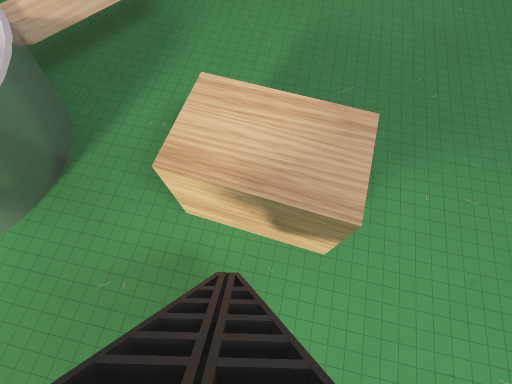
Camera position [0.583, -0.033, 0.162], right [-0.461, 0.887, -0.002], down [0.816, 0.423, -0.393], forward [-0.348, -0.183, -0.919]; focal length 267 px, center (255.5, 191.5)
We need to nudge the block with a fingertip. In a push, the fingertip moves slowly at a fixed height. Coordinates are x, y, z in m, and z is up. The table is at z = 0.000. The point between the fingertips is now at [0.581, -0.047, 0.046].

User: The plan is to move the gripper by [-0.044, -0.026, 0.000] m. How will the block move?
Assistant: It slides, and turns clockwise by about 15° (seen from above).

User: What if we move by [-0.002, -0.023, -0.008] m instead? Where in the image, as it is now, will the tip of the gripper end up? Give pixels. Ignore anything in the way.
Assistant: [187, 258]
